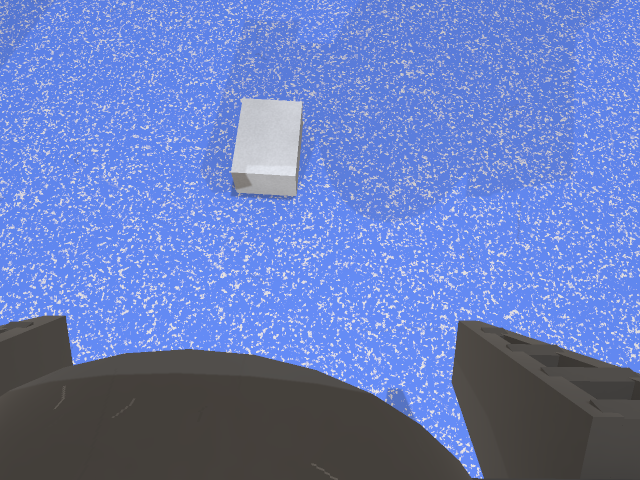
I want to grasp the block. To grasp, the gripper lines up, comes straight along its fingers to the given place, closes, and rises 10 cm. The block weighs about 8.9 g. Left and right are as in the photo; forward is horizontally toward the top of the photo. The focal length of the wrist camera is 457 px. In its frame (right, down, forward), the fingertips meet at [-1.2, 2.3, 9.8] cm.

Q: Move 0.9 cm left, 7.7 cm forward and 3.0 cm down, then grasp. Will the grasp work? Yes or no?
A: No
